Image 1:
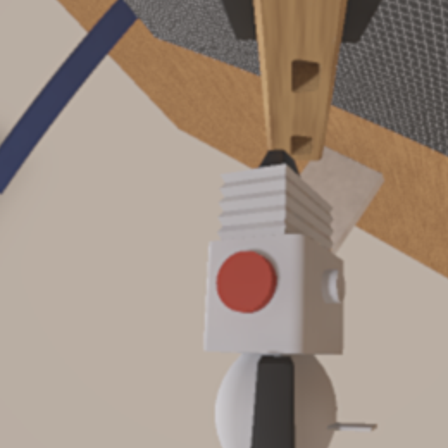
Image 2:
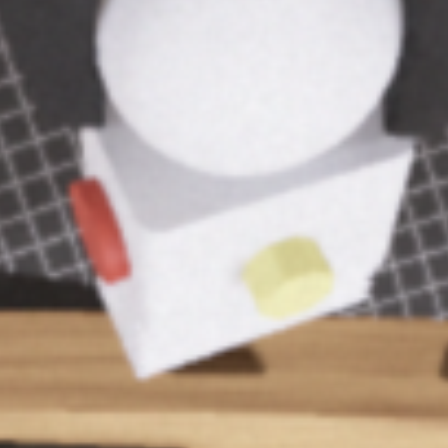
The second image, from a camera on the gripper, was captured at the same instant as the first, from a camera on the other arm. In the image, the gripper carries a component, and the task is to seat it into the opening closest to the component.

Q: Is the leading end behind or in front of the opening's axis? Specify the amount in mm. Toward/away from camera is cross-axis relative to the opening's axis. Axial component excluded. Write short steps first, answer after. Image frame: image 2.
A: Image 2: leading end at (229, 321), opening at (213, 353)
Image 1: leading end at (282, 156), opening at (306, 77)
Let g be the gap along the axis, d the offset away from image 2's camera, and s the offset to the right in image 2
s ≈ 2.2 mm
In image 2 it looks 4.6 mm out along the axis: 0.45 g + 0.89 d - 0.01 s = 4.6
In image 1 it looks 19.6 mm out along the axis: 0.85 g + 0.05 d + 0.53 s = 19.6
Solving: g = 22.0 mm, d = -5.9 mm
Answer: in front, 5.9 mm

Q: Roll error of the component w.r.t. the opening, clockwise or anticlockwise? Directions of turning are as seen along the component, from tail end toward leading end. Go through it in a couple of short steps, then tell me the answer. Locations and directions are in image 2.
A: Across its leading end, its midline runs from (197, 332) to (261, 310)
Matched to the opening, that would run from (195, 320) to (264, 321)
So it's rolled about 23° anticlockwise
Answer: anticlockwise

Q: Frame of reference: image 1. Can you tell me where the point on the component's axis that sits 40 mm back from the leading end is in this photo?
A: (279, 318)

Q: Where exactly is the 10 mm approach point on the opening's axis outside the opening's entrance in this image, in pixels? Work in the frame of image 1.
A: (306, 110)

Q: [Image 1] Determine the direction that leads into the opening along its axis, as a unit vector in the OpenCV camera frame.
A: [0.03, -0.95, 0.30]

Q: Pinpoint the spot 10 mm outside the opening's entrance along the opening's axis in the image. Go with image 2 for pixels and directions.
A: (214, 323)

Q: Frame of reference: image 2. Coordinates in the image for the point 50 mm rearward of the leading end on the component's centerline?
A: (245, 101)

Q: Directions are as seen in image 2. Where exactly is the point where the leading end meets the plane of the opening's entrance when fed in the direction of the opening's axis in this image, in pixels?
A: (224, 387)

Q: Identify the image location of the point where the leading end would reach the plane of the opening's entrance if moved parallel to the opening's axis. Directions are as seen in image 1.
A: (283, 80)
